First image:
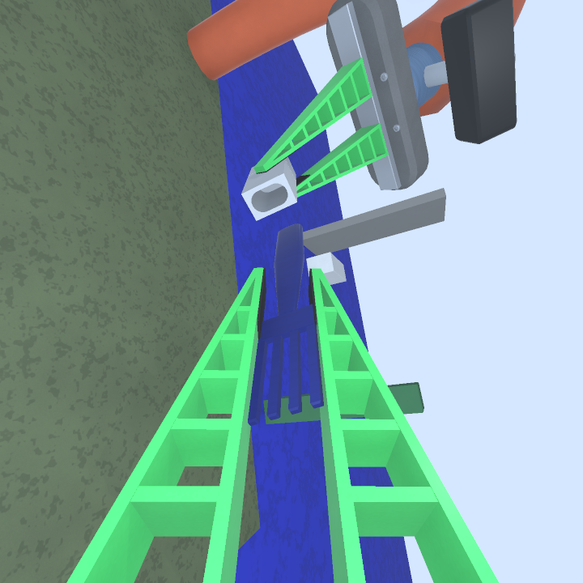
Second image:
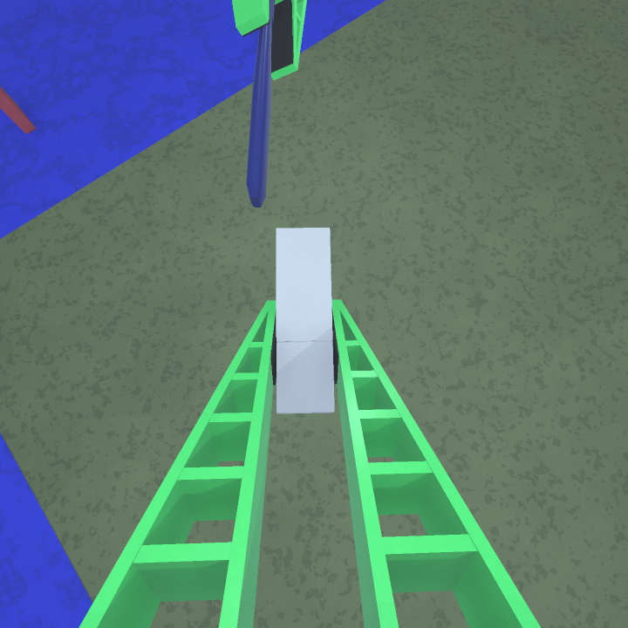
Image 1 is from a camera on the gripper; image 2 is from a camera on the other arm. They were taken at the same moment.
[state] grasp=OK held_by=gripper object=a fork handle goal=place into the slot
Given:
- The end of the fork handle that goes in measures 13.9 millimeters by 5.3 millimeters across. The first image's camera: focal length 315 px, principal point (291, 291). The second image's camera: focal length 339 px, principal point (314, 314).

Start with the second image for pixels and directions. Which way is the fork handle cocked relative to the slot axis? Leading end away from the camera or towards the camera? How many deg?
1 deg away
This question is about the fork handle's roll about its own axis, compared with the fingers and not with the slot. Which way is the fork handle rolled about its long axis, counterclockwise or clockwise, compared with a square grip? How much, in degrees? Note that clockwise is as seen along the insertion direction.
24 deg counterclockwise
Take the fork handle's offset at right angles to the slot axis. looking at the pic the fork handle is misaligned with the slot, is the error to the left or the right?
to the left
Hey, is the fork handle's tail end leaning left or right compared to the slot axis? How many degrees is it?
3 deg right
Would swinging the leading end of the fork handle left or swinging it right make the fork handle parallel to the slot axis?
right
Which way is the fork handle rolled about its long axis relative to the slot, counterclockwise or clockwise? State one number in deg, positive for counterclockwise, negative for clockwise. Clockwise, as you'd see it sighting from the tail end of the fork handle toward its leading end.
-2
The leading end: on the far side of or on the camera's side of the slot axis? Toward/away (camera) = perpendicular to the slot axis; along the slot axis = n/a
camera's side
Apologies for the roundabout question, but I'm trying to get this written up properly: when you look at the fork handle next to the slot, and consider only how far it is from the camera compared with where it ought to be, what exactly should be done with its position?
Move it farther from the camera
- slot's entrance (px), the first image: (269, 198)
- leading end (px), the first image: (290, 228)
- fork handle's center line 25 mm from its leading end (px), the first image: (289, 247)
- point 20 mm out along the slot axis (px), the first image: (267, 211)
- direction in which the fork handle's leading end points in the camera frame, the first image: [0.01, -0.53, 0.85]
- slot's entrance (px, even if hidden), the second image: (303, 241)
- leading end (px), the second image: (255, 202)
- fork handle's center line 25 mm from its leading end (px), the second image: (259, 135)
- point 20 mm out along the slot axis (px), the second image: (302, 189)
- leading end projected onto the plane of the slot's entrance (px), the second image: (255, 237)
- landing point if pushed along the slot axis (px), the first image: (290, 219)
